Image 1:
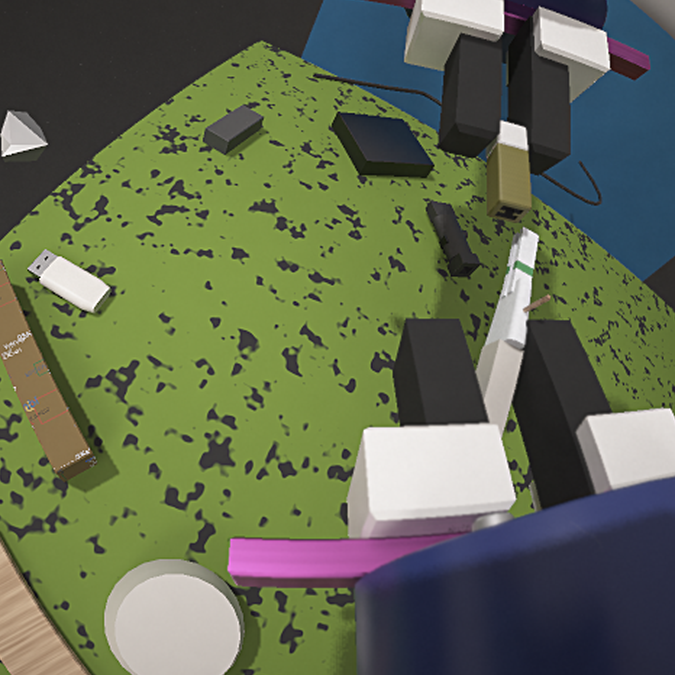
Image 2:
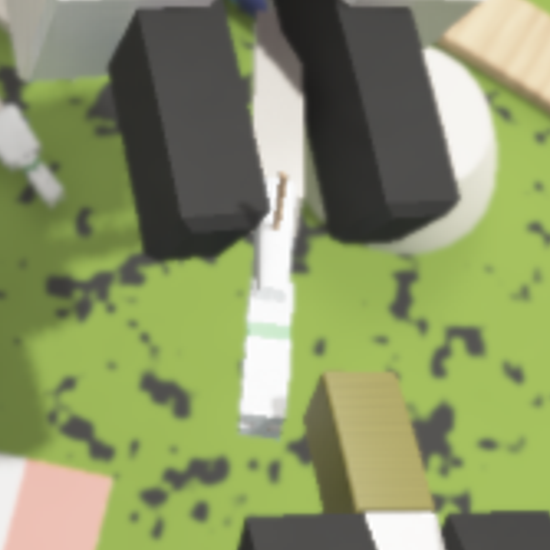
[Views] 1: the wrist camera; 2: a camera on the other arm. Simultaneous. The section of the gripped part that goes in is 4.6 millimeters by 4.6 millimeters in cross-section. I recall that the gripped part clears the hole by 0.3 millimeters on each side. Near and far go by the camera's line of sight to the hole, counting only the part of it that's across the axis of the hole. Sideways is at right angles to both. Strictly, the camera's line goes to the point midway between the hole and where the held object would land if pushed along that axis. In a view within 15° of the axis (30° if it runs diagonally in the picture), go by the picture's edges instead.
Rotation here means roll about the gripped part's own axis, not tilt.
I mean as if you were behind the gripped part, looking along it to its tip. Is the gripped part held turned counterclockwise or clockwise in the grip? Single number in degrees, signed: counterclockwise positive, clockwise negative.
-9

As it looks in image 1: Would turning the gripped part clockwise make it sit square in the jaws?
no
